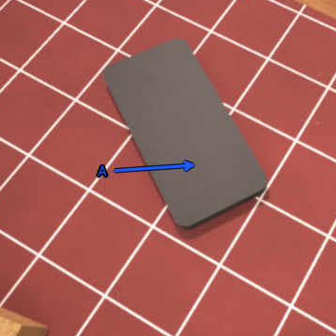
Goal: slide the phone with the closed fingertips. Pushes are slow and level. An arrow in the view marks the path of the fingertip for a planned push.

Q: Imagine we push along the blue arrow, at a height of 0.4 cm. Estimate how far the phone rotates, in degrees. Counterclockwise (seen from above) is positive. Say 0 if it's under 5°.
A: 27
